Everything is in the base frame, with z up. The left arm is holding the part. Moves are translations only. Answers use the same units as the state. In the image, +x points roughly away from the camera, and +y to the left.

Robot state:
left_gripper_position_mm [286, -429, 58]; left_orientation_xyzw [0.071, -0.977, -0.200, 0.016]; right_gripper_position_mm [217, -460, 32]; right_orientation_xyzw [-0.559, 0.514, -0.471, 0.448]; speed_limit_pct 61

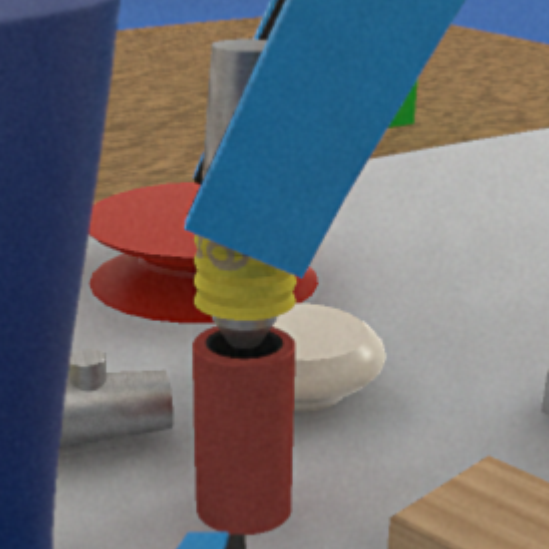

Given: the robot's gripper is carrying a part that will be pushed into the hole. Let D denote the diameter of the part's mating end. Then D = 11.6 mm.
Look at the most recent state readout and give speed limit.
61%
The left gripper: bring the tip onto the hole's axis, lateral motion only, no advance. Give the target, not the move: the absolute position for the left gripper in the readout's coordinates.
[286, -429, 58]
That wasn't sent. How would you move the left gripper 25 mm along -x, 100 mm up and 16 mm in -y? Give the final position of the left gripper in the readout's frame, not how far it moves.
[261, -445, 158]
